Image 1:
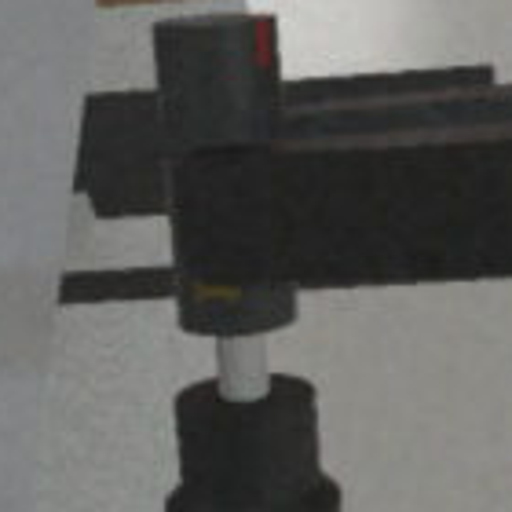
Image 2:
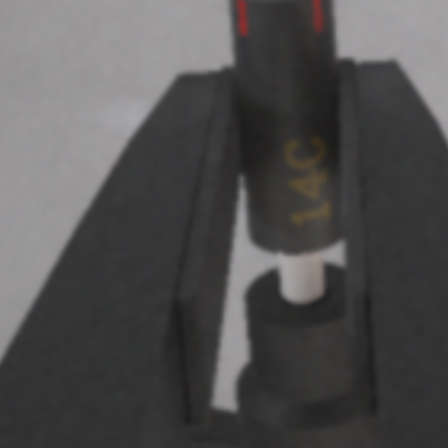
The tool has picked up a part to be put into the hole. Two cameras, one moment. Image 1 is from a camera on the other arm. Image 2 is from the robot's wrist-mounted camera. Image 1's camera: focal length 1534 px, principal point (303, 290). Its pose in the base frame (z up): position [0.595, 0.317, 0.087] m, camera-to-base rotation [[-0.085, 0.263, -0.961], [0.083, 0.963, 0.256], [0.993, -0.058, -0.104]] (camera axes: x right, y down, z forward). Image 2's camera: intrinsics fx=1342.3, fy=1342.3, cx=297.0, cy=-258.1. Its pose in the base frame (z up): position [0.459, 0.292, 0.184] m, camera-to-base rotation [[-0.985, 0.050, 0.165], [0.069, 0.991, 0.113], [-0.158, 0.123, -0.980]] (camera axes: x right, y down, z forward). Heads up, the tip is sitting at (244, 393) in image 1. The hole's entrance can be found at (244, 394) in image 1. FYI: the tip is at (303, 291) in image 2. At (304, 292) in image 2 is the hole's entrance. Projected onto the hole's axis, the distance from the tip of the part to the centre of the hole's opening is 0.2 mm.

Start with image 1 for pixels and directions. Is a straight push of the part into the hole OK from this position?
Yes. It's lined up and straight, so guide it straight in.
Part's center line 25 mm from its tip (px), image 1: (219, 75)
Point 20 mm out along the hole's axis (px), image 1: (224, 143)
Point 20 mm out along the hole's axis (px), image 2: (289, 84)
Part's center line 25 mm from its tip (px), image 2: (283, 29)
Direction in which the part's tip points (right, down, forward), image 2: [0.07, 0.99, 0.13]
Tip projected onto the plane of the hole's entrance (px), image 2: (303, 292)
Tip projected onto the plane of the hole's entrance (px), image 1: (244, 395)
